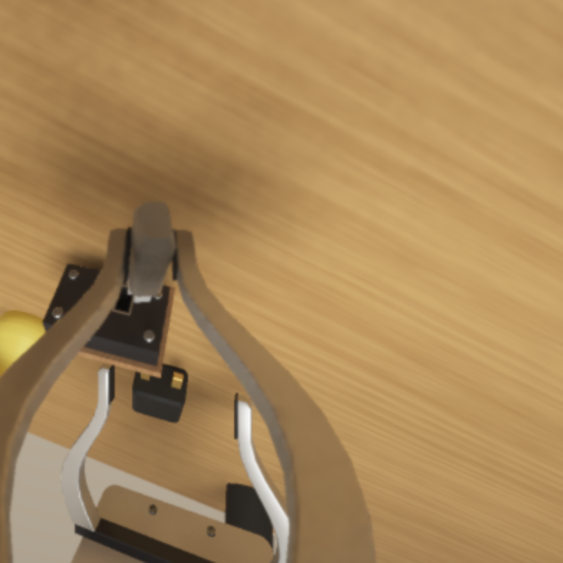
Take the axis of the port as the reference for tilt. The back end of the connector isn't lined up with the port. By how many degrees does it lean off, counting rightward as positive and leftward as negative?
+4°
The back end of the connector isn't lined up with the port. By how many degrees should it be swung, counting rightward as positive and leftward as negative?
-4°
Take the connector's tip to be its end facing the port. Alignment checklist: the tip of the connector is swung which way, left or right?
left
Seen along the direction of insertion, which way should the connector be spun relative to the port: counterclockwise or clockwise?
It should be spun clockwise.
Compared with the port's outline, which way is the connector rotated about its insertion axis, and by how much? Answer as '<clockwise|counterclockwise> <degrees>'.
counterclockwise 19
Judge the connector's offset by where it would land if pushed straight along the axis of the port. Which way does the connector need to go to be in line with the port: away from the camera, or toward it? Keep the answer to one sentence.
It needs to go away from the camera.
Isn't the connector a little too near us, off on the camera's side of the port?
Yes
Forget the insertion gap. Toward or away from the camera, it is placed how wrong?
Too much toward the camera
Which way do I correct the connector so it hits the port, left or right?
left
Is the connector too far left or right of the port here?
right
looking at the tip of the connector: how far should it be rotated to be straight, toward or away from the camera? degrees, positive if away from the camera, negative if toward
-8°
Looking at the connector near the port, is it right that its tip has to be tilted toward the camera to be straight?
Yes
